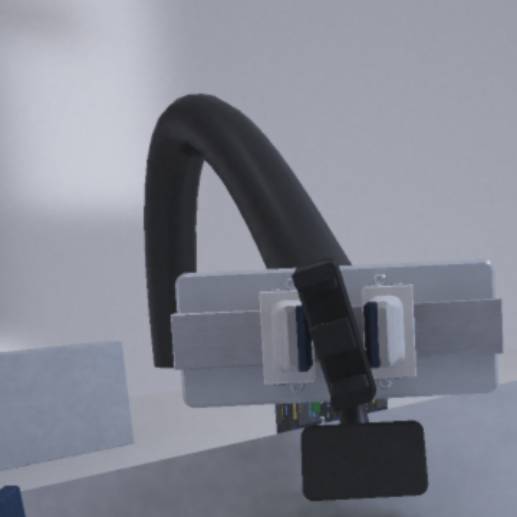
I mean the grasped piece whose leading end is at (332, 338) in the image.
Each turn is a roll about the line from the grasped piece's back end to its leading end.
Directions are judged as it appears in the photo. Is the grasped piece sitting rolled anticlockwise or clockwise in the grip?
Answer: Anticlockwise
